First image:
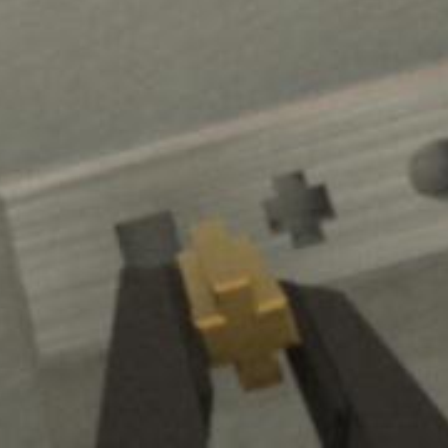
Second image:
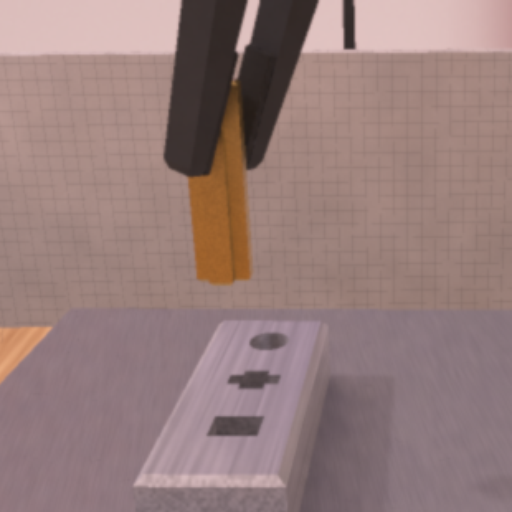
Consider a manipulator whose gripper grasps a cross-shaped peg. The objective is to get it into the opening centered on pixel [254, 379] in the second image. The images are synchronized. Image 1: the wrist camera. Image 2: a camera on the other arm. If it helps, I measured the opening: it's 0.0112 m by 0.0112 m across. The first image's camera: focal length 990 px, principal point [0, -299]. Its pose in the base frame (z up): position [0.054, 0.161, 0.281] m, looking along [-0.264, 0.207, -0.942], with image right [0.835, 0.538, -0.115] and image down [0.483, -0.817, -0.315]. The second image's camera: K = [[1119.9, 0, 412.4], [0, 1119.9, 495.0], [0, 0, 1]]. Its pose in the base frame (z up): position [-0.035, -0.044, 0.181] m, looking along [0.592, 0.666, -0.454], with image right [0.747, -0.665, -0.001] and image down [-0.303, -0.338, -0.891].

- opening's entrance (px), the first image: [298, 209]
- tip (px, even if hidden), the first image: [216, 260]
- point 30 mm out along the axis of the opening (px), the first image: [334, 245]
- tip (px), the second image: [225, 278]
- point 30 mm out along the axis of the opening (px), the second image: [244, 244]
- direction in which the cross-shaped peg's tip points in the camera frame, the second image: [0.00, 0.89, 0.45]
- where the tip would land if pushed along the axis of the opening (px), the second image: [235, 407]
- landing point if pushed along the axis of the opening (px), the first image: [201, 225]

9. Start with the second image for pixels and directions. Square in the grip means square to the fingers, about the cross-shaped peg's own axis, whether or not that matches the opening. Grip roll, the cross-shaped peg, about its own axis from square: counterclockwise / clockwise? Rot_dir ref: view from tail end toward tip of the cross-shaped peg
counterclockwise

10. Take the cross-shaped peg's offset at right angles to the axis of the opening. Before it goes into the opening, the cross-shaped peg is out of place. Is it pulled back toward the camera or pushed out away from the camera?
Pulled back

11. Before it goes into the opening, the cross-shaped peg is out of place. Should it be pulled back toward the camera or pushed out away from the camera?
Pushed out
